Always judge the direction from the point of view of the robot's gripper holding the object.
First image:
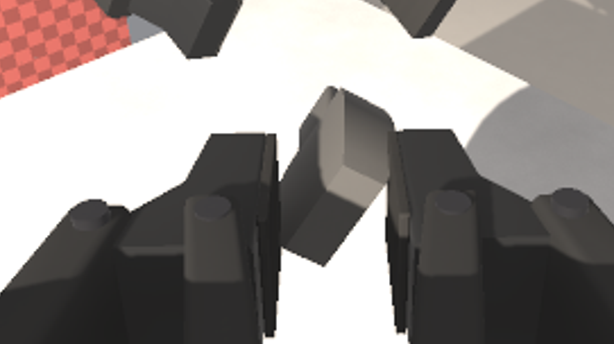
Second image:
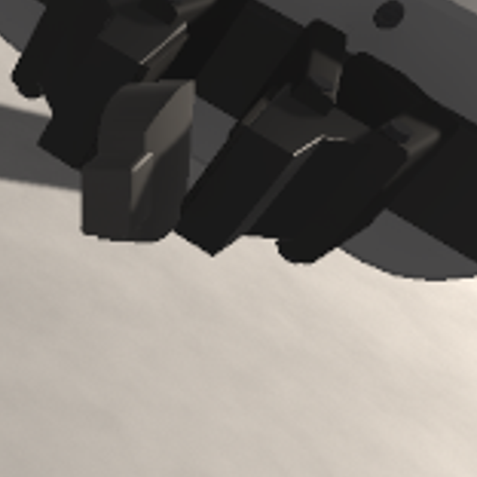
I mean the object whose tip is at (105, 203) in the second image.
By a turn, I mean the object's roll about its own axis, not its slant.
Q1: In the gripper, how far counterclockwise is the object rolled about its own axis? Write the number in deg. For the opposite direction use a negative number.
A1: -31
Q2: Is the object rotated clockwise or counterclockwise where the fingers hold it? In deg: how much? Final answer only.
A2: clockwise, 31°
